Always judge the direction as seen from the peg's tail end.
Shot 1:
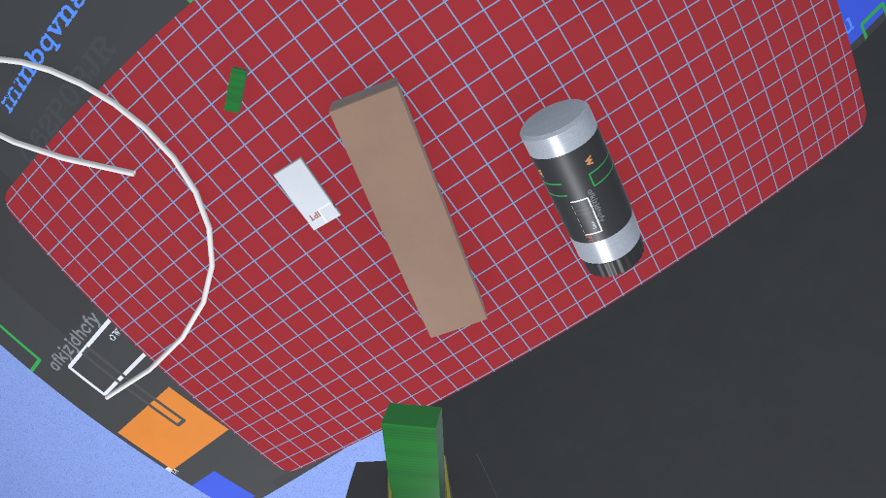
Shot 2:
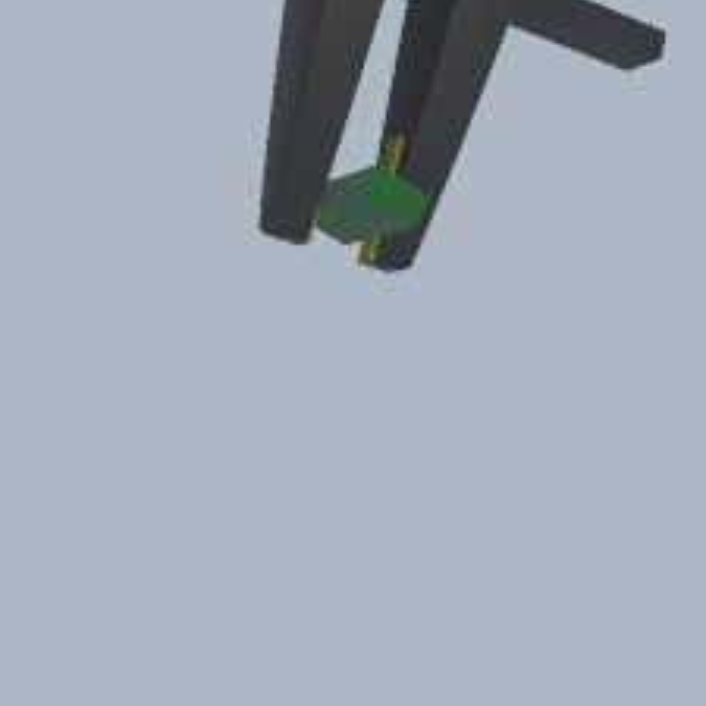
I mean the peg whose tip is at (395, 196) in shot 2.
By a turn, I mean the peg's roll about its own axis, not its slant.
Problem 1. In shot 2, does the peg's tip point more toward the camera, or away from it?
Toward
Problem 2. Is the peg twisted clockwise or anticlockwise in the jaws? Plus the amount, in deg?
15° anticlockwise
